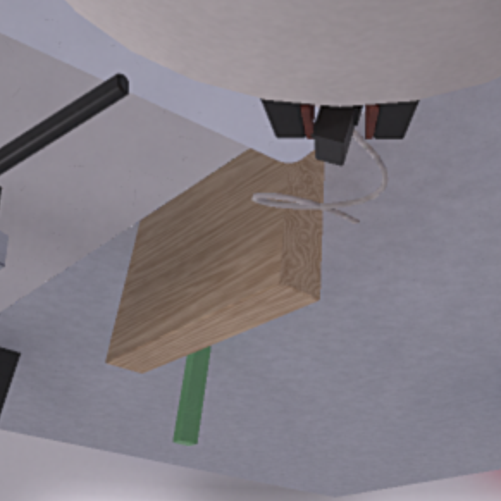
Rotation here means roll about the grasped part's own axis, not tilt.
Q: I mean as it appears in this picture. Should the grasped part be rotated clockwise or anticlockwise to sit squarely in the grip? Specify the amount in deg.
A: 15° anticlockwise

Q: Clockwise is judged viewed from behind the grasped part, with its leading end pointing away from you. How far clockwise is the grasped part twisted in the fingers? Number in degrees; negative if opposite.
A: 15
